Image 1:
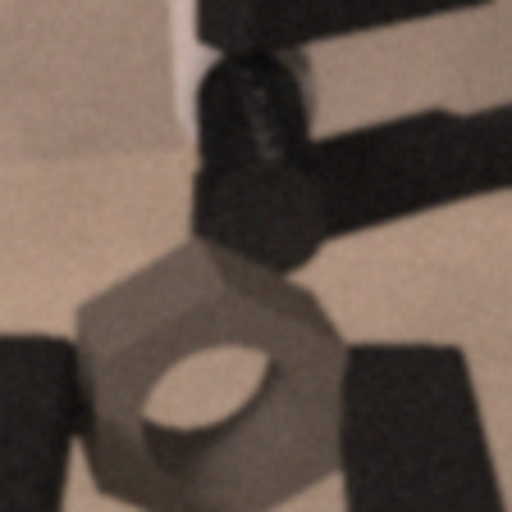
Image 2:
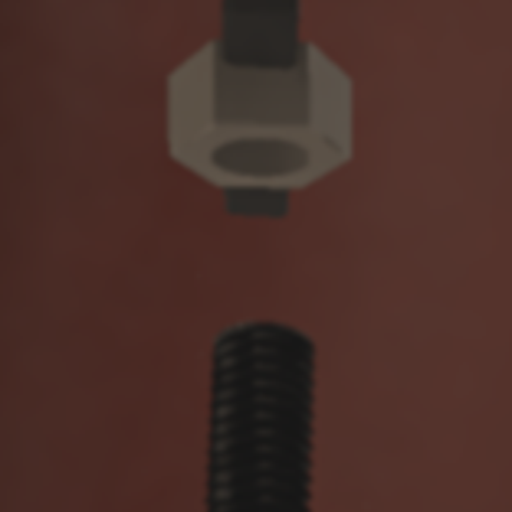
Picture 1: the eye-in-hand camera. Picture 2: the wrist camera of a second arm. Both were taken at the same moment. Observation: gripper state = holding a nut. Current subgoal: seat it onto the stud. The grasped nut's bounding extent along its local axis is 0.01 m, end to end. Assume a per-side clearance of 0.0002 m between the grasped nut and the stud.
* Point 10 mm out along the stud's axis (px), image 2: (267, 264)
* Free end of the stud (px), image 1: (267, 222)
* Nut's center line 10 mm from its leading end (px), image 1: (221, 417)
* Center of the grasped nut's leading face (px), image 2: (261, 158)

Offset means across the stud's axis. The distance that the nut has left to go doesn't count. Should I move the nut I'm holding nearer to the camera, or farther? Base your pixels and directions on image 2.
I should move it nearer.

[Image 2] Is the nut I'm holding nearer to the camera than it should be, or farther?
It's farther than it should be.

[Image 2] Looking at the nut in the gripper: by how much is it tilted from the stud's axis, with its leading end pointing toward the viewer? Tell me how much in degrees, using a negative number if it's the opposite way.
-11

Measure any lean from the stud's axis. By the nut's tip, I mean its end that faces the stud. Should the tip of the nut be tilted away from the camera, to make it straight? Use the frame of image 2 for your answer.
No
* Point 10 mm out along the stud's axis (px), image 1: (274, 262)
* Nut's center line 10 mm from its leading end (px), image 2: (260, 79)
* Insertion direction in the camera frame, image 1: [-0.07, -0.45, 0.89]
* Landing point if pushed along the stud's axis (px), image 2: (252, 372)
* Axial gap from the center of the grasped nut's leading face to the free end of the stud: 28.7 mm
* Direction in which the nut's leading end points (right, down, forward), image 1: [-0.25, -0.48, 0.84]
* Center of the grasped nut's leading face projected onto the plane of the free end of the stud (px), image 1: (185, 234)
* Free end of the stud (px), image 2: (264, 343)
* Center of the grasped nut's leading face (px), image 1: (193, 360)
